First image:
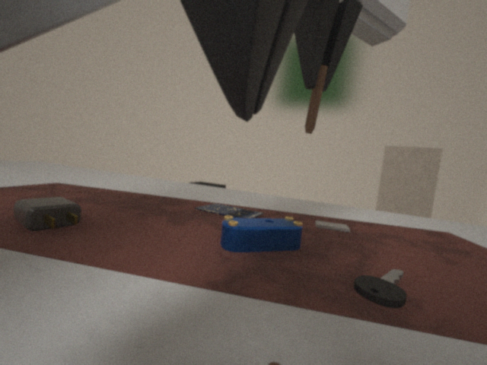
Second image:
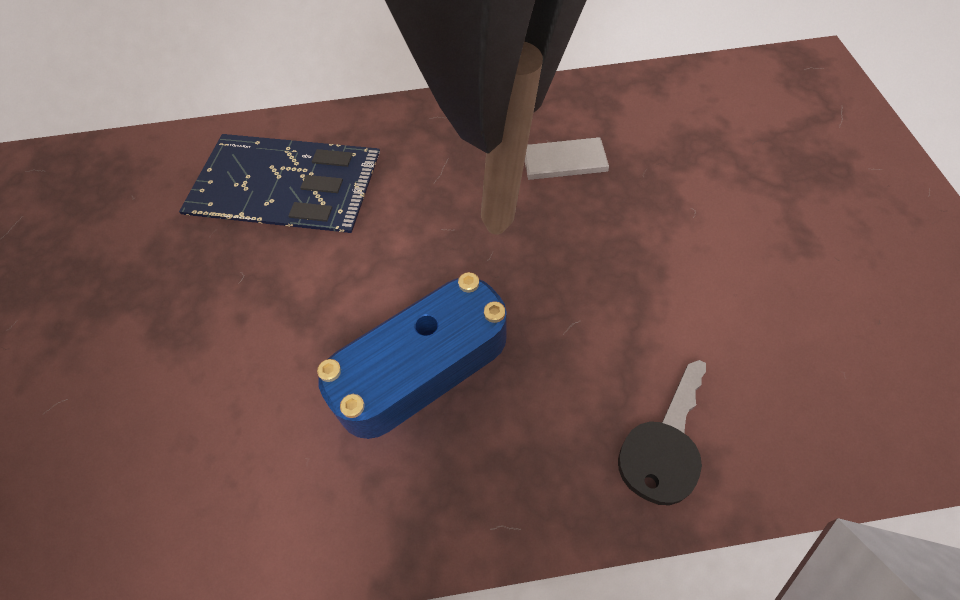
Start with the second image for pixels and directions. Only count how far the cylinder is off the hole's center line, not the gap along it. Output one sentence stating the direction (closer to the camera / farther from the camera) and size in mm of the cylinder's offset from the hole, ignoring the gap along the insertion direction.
The cylinder is 17 mm closer to the camera.
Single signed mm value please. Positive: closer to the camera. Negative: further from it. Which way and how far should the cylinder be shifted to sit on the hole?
-17
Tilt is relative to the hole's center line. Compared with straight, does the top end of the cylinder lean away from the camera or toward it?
toward
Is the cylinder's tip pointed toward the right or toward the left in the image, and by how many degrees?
Toward the left, 5°
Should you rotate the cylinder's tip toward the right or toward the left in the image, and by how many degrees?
Toward the right, 5°
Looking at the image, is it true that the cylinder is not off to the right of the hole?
No
